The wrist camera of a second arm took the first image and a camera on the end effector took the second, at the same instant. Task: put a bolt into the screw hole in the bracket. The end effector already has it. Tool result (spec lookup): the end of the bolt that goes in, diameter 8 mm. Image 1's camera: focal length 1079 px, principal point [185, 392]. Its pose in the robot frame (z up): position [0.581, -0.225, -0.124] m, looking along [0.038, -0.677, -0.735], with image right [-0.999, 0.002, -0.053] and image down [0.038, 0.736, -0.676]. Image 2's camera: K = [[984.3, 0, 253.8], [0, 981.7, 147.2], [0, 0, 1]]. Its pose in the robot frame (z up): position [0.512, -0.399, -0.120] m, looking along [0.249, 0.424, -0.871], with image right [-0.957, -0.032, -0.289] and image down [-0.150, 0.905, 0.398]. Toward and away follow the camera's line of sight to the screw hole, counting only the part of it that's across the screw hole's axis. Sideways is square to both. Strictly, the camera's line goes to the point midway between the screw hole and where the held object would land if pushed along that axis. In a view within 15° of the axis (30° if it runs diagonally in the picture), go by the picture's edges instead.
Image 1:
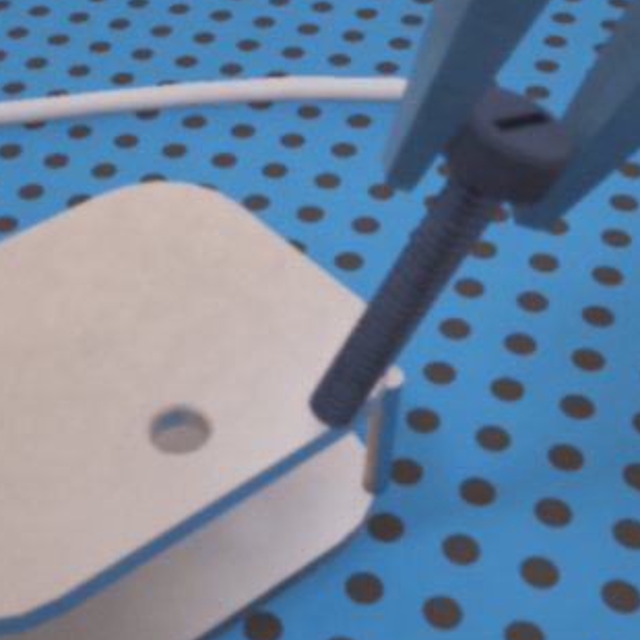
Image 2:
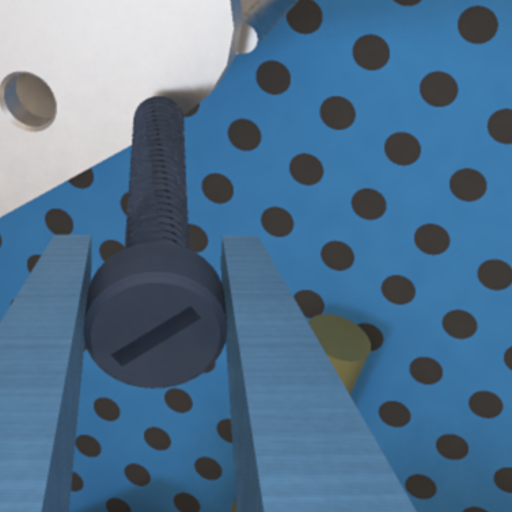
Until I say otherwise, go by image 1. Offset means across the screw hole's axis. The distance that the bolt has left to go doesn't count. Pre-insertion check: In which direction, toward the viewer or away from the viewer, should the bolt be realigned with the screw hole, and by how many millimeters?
Toward the viewer, 2 mm

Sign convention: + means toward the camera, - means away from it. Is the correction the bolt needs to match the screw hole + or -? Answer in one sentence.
The correction is +.

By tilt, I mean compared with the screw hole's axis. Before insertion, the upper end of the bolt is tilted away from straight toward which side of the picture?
Right

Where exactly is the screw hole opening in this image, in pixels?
[179, 428]

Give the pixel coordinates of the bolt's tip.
[329, 410]

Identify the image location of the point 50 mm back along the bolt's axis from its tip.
[495, 160]

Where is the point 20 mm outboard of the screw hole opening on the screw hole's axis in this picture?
[171, 338]

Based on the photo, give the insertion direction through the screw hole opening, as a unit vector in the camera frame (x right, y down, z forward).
[0.05, 0.68, 0.73]

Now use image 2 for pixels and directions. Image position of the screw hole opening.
[27, 101]

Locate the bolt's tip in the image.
[158, 117]

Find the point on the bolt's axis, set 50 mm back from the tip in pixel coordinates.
[156, 303]

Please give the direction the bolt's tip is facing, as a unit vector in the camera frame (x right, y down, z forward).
[-0.08, -0.44, 0.89]

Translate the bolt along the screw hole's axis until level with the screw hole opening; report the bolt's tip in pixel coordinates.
[162, 114]

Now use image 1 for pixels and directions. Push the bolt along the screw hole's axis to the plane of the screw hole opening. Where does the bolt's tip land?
[329, 416]

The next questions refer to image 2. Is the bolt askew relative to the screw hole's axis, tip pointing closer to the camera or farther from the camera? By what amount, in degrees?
Farther, 15°
